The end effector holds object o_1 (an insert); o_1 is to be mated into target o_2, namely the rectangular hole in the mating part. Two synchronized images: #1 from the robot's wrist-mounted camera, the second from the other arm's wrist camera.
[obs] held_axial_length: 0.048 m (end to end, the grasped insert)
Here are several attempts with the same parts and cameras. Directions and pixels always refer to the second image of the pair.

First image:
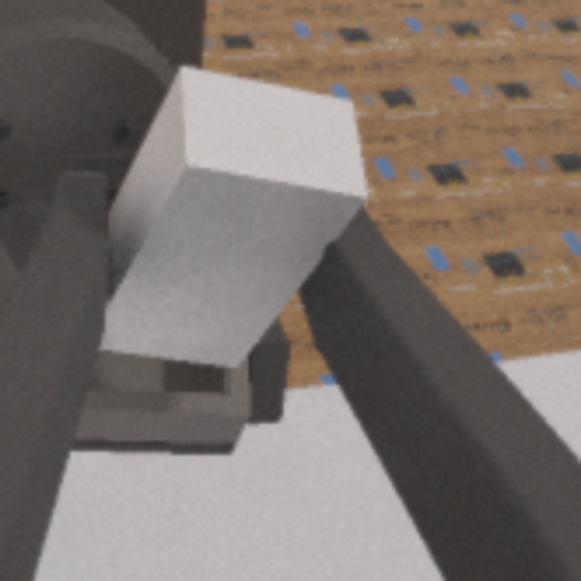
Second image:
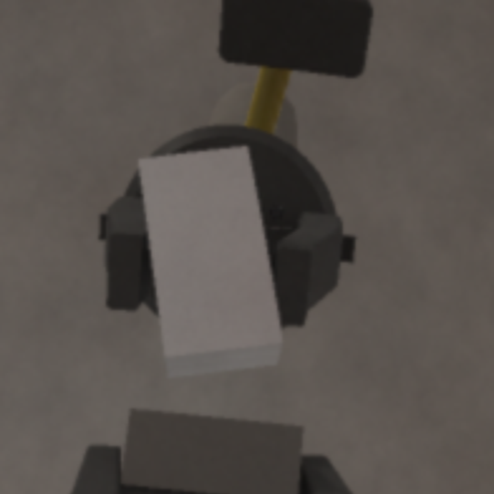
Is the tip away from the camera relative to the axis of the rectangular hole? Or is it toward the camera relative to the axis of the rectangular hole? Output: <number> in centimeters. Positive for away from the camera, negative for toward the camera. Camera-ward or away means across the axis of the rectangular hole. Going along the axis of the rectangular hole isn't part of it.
0.26
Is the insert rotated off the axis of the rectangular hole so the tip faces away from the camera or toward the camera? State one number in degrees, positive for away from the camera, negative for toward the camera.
6.0
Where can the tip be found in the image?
(223, 360)

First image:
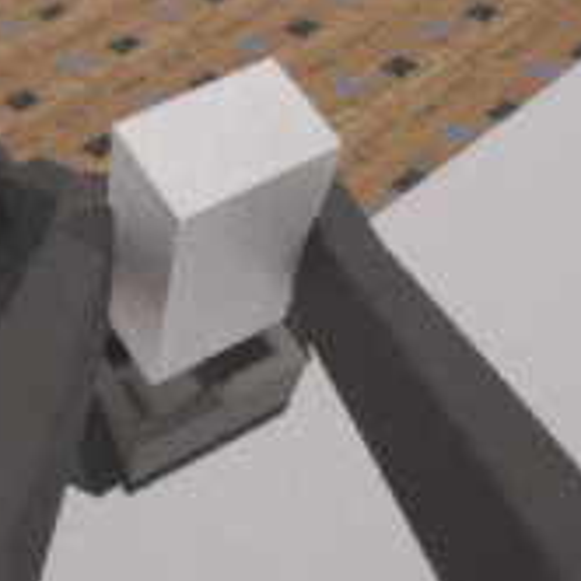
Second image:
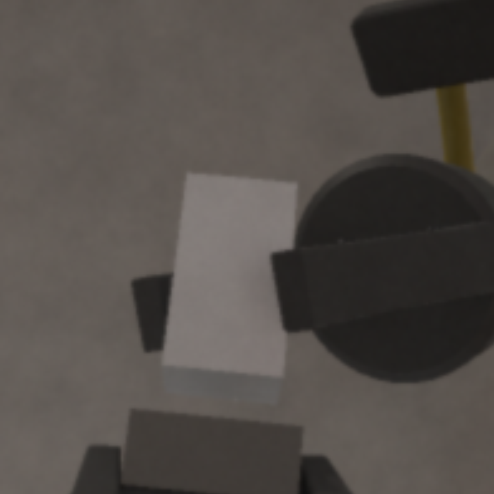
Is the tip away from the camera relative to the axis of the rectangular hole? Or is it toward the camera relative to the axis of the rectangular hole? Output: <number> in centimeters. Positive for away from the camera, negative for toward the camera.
0.01
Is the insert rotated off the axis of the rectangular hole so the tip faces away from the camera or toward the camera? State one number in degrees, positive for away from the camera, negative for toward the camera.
0.0
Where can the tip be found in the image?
(221, 385)

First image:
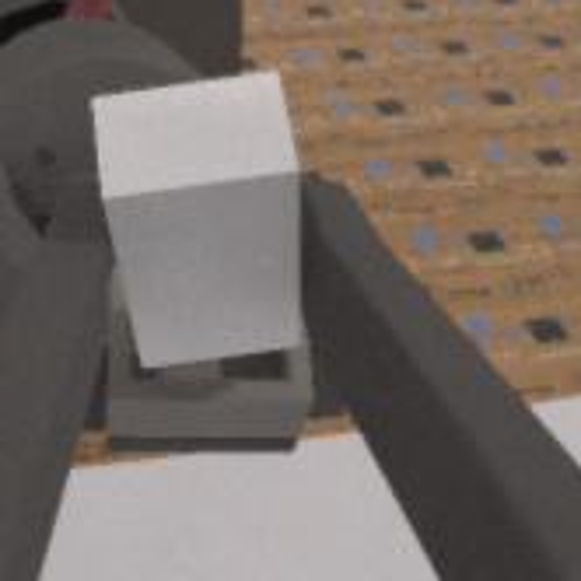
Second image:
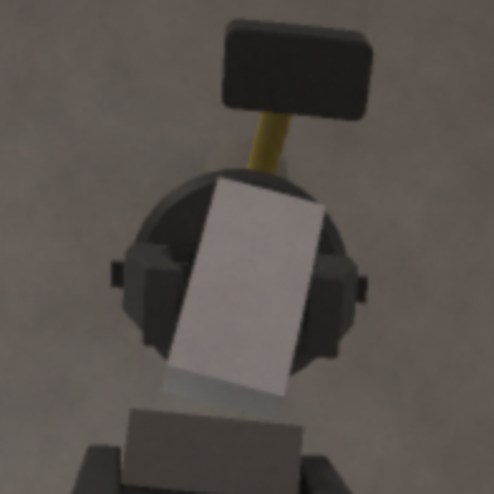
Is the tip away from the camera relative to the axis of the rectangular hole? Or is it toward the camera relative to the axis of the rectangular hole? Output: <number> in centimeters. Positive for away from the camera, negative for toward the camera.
0.20
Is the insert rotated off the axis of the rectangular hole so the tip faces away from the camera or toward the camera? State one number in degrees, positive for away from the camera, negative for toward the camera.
0.5
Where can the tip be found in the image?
(220, 393)

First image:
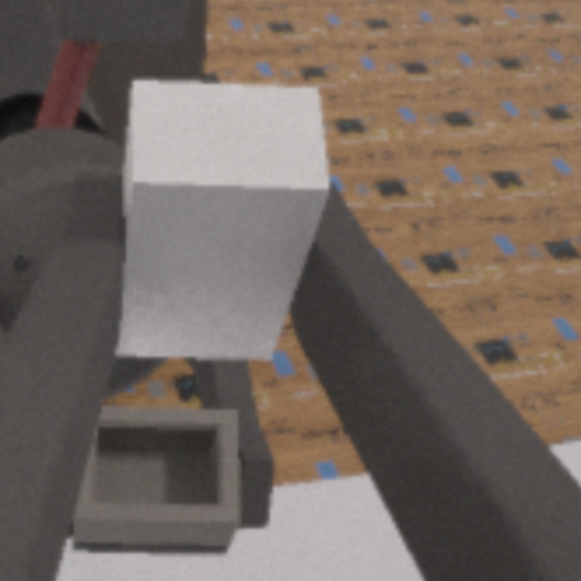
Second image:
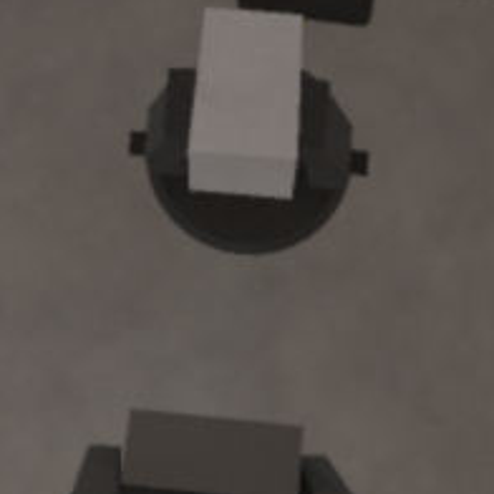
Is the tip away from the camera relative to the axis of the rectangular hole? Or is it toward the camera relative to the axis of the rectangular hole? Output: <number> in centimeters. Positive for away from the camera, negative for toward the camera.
0.00
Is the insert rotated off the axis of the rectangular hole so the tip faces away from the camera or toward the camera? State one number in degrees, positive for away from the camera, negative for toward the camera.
0.0
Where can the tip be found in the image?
(241, 175)

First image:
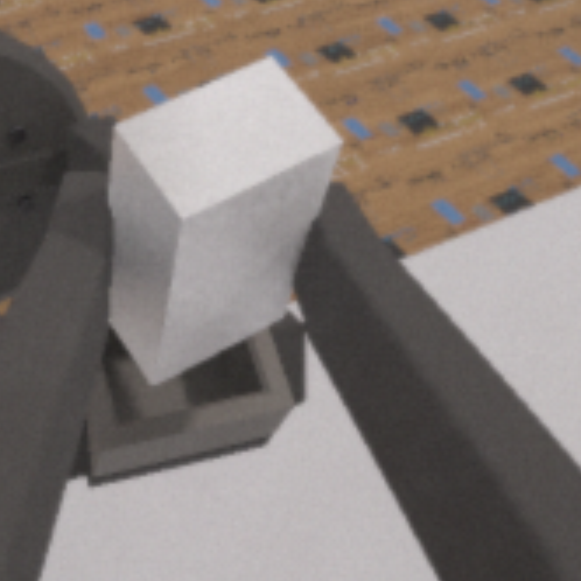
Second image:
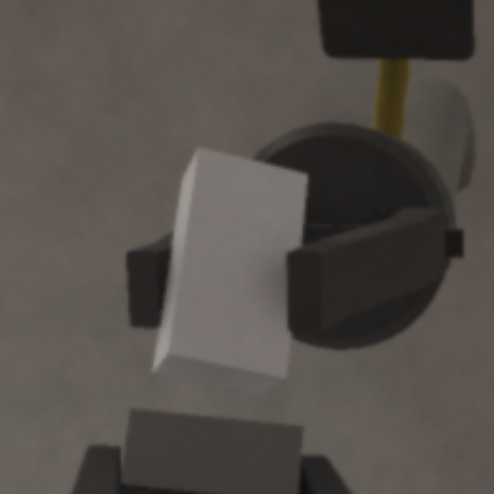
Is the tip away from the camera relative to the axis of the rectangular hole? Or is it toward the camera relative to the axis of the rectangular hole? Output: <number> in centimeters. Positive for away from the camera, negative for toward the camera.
-0.31
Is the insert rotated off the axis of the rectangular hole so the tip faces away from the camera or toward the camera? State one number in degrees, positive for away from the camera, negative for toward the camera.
5.6
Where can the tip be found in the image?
(217, 375)

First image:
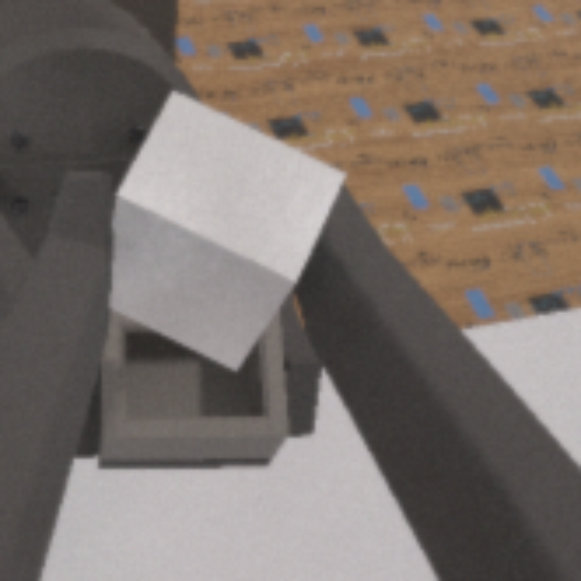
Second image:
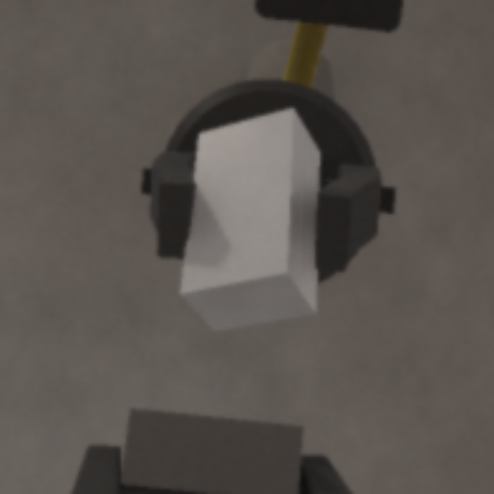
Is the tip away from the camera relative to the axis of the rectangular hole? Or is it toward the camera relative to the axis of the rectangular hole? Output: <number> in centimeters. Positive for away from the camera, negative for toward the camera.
-0.31
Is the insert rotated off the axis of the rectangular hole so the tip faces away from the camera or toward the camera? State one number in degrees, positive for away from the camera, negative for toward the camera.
-6.0
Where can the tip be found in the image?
(248, 303)
